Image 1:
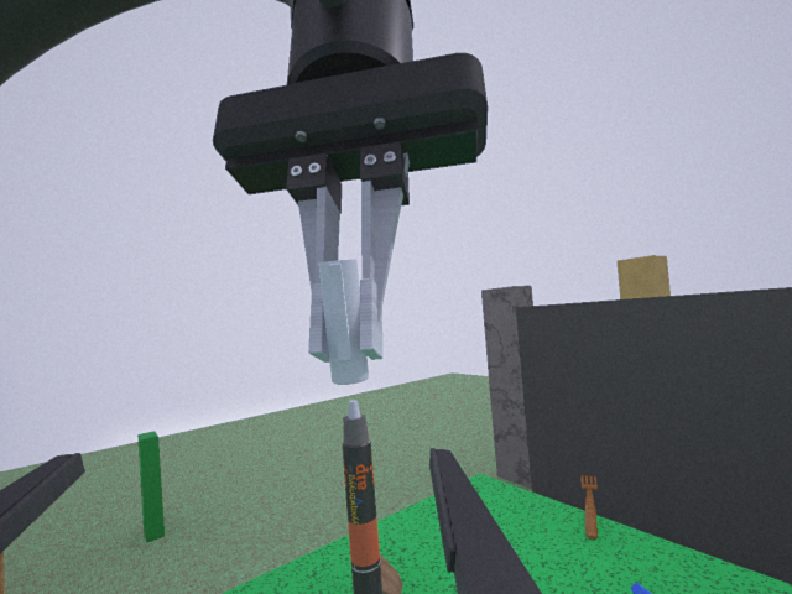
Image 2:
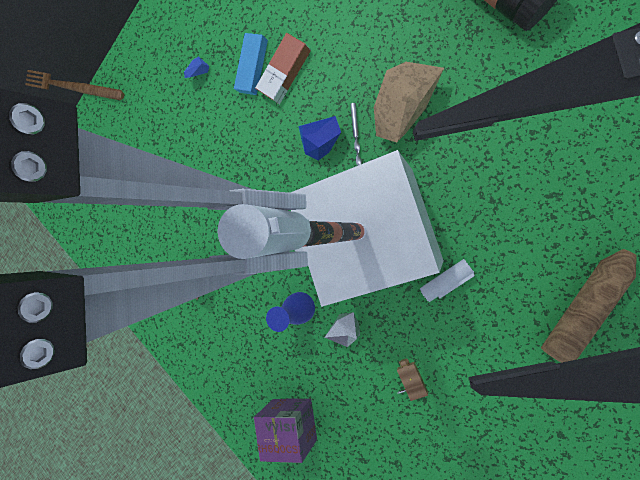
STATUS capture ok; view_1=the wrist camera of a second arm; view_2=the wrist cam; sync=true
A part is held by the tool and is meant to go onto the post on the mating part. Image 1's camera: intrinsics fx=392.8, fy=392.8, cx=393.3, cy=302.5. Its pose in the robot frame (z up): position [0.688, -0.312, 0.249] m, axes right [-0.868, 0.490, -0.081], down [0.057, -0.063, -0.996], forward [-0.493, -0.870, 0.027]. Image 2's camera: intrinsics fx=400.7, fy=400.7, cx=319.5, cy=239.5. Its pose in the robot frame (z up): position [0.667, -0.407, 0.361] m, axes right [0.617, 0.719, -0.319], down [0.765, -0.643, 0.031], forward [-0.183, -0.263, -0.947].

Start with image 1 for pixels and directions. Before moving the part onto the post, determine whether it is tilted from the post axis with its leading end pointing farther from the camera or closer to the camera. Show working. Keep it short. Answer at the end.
If it were straight, the part would be seen about 81° from end-on
It's seen about 75° from end-on
Its rear end leans 81 - 75 = 6° closer to the camera, so its leading end points farther from the camera
Answer: farther
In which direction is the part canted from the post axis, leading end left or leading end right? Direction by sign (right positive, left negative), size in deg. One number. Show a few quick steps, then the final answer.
Leading end at (350, 379)
30 mm back along its center line: (342, 300)
If it were straight, that would be at (344, 300)
The difference has a component of 2.3 px left
At about 2.69 px/mm, that's 2.3 / 2.69 = 0.9 mm
Its rear end leans asin(0.9 / 30) = 2° that way, so its leading end points right
Answer: +2
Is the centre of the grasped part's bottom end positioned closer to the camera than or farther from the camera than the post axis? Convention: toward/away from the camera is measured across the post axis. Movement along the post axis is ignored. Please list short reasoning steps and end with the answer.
Image 1: leading end at (350, 379), post at (353, 400)
Image 2: leading end at (292, 230), post at (287, 234)
Let g be the gap along the axis, d the offset away from image 1's camera, and s the offset to the right in image 1
s ≈ -0.4 mm
In image 1 it looks 7.9 mm out along the axis: 0.98 g + 0.21 d = 7.9
In image 2 it looks -1.7 mm out along the axis: 0.39 g + 0.89 d + 0.25 s = -1.7
Solving: g = 9.3 mm, d = -5.9 mm
Answer: closer
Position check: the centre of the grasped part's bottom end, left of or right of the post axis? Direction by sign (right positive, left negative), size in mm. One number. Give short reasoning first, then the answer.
Leading end at (350, 379), post at (353, 400)
Gap along the axis ≈ 9.3 mm
Pushed straight on, it lands at (352, 404)
Its miss has a component of 1.0 px left
Scale that way ≈ 2.63 px/mm
Offset = 1.0 / 2.63 = 0.4 mm
Answer: -0.4
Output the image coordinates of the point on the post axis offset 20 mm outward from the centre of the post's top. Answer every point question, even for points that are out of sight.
(349, 349)
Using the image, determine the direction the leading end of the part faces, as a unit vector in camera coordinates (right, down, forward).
[0.10, 0.99, 0.08]
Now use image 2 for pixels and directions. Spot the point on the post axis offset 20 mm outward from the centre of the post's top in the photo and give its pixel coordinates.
(264, 235)
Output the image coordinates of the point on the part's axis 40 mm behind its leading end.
(249, 231)
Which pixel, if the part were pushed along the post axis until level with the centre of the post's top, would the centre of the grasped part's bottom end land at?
(301, 230)
